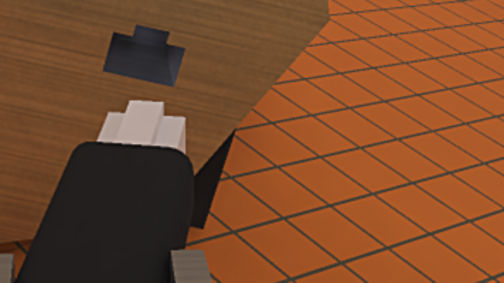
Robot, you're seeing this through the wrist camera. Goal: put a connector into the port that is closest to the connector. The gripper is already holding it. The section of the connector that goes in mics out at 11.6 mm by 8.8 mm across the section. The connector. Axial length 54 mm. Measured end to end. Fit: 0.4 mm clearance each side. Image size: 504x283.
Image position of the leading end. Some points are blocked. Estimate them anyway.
[147, 133]

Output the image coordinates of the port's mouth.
[143, 59]

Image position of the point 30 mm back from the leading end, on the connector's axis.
[113, 238]

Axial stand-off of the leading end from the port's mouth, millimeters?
19 mm

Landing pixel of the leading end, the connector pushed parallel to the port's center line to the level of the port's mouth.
[138, 78]

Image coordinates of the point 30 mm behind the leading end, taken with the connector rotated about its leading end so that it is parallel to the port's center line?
[165, 249]

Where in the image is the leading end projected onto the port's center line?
[153, 113]

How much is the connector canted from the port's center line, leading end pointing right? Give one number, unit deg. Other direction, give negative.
12

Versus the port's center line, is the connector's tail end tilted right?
No

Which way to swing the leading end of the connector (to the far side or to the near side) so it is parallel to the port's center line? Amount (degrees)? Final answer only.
Near side, 4 deg

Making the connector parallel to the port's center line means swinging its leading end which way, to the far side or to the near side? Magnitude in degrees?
Near side, 4 deg

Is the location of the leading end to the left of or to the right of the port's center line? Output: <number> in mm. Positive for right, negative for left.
-1

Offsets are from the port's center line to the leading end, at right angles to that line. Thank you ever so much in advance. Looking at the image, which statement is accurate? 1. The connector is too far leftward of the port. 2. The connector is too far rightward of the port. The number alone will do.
1

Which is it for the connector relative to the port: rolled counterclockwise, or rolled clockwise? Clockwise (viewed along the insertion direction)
Counterclockwise

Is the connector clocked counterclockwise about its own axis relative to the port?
Yes

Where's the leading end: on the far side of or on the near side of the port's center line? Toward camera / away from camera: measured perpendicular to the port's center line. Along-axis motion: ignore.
Far side
